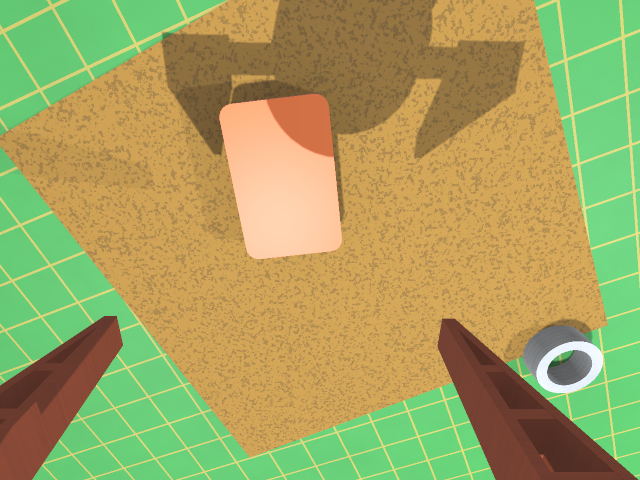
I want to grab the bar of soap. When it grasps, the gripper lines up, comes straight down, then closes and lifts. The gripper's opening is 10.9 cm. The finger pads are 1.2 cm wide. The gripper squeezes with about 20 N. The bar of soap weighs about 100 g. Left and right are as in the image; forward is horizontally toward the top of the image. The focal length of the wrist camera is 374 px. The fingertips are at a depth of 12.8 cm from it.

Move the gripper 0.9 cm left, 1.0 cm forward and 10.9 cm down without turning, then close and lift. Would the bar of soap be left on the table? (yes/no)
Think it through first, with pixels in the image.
Open fingertips: (189, 207) and (371, 209)
Their height above the table: 1.6 cm
Way in: clear.
The fingers overlap it by 1.0 cm from their tips.
Width at the pads: 5.7 cm
Once gripped, the pads press on it head-on.
Weight: about 100 g
Center of mass: (286, 178), 1.8 cm horizontally from the middle of where it's gripped
The pads can hold that.
Answer: no
